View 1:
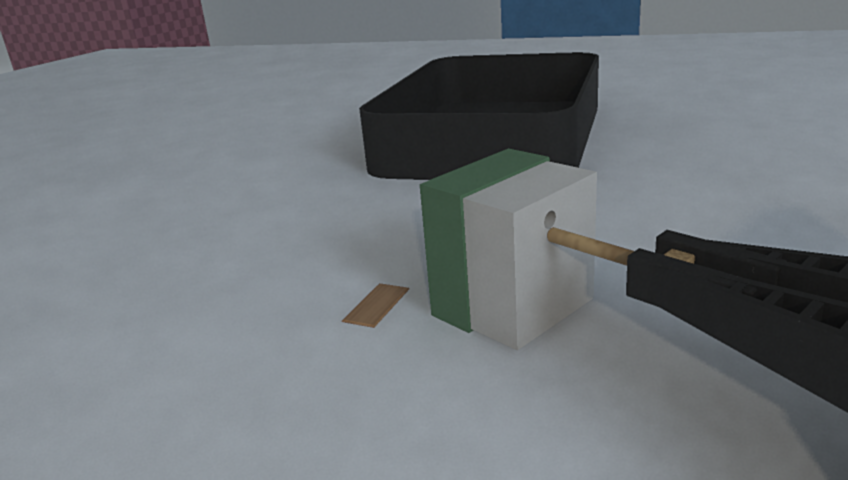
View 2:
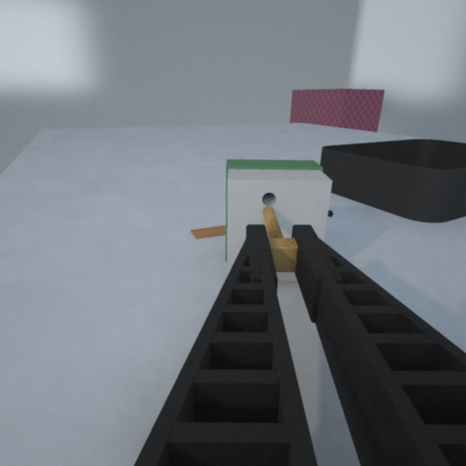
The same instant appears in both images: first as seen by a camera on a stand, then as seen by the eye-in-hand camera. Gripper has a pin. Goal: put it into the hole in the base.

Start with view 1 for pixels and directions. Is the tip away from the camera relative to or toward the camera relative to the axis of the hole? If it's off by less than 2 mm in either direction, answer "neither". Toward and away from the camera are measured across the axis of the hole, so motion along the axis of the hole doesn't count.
Away
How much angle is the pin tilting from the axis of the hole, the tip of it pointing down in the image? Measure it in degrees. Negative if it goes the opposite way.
0
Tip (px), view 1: [550, 234]
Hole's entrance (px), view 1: [550, 219]
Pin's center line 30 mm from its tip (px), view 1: [623, 256]
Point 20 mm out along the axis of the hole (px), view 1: [597, 233]
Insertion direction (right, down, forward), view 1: [-0.68, -0.25, 0.68]
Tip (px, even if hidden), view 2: [268, 210]
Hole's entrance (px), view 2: [269, 199]
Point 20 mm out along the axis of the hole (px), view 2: [273, 213]
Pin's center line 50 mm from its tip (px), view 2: [281, 257]
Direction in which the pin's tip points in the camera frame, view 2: [0.01, -0.39, 0.92]
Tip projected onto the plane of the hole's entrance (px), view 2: [268, 210]
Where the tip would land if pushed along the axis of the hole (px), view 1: [549, 233]
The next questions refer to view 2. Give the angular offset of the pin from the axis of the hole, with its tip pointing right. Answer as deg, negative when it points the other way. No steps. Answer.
0
